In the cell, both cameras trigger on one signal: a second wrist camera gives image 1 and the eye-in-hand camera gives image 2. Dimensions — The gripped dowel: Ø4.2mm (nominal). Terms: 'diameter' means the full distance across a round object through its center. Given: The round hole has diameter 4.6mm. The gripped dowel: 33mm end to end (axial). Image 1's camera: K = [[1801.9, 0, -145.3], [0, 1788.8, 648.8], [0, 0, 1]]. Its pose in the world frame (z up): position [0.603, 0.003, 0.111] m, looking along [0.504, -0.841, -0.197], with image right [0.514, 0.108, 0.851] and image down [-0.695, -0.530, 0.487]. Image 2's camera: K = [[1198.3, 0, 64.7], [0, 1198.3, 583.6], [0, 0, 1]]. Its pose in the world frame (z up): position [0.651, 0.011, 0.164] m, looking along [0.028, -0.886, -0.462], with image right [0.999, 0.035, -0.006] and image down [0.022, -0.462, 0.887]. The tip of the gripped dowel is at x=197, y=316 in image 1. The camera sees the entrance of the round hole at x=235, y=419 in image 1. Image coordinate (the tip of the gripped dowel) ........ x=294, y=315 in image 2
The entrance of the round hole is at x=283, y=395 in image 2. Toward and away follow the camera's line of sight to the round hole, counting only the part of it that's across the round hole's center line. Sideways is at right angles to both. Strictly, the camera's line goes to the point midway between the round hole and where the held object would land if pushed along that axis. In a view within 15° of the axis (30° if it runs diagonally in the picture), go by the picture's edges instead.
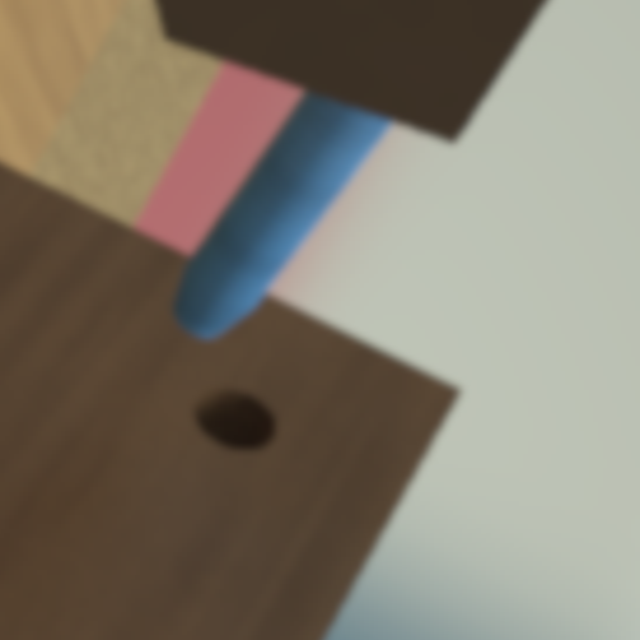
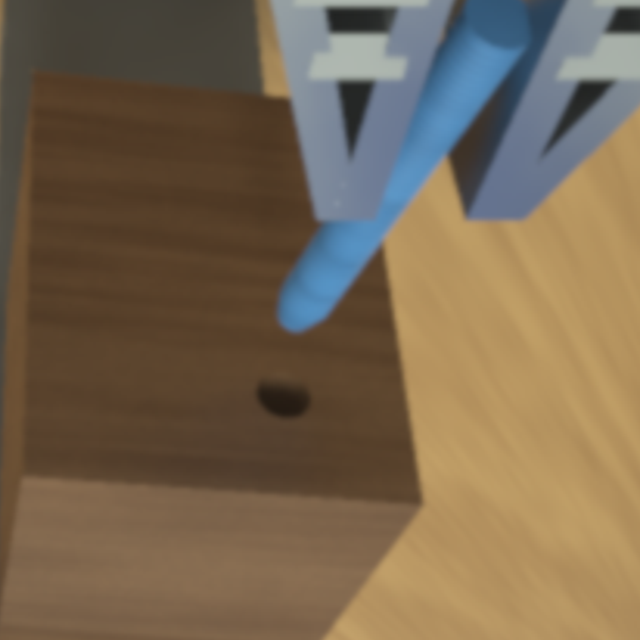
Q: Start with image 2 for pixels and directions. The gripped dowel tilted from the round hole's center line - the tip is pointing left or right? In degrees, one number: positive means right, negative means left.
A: -7
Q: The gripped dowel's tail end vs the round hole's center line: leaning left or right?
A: Right
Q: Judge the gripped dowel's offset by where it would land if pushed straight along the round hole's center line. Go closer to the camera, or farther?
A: Closer.
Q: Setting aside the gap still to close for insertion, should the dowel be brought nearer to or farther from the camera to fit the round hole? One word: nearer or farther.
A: nearer
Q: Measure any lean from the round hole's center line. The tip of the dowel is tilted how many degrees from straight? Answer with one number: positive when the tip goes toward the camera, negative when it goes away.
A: -8°
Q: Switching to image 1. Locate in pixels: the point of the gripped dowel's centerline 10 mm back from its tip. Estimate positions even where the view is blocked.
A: x=297, y=178
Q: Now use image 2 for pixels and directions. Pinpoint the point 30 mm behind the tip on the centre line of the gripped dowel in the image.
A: x=476, y=52
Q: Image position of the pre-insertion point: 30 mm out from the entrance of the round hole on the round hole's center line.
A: x=422, y=102
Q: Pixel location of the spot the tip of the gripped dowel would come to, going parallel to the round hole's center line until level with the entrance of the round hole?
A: x=276, y=356
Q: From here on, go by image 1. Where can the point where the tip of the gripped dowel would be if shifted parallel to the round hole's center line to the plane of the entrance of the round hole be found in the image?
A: x=167, y=388
